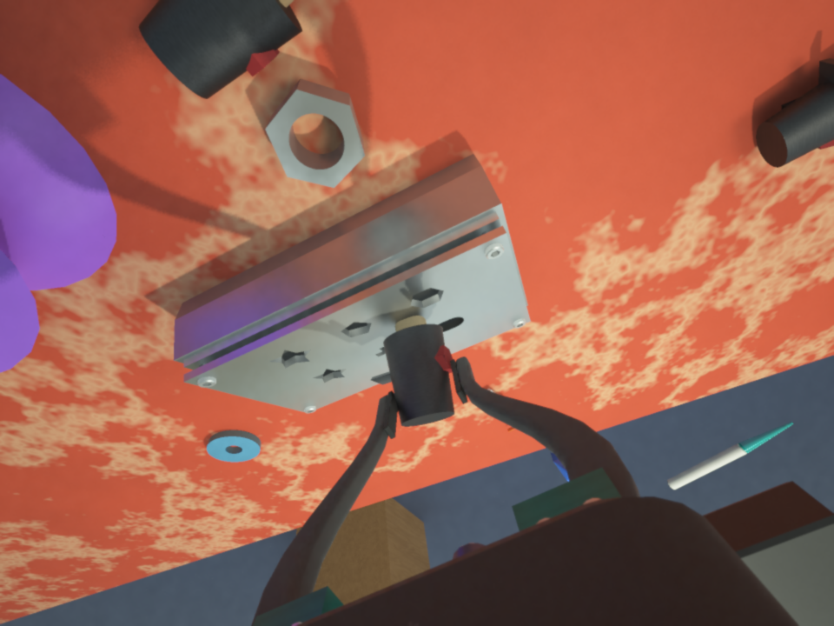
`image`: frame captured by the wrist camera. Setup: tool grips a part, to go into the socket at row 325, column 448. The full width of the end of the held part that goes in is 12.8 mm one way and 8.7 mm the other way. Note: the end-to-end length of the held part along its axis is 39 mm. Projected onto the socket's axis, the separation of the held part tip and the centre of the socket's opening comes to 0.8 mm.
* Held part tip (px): (410, 322)
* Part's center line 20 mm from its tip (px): (418, 369)
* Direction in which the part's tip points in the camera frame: [-0.17, -0.88, 0.45]
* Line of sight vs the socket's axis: 65 degrees
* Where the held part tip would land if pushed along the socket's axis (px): (409, 320)
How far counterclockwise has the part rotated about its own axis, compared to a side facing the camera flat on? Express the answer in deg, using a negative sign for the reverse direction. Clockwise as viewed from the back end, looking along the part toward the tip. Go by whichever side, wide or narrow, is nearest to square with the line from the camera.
22
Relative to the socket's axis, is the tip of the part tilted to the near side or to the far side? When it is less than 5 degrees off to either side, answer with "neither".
neither
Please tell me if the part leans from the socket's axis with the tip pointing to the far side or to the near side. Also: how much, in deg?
1 degree to the near side
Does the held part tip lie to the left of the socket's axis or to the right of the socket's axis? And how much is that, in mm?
15 mm left
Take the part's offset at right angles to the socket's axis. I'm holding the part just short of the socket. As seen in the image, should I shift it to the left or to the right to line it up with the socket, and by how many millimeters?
To the right, 15 mm
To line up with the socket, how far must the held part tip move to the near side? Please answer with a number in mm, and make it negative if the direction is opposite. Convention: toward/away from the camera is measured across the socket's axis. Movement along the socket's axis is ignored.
-16
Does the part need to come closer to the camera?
No.
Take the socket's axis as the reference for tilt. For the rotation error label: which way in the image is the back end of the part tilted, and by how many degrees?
Left, 6°
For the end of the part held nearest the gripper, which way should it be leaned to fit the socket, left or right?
right
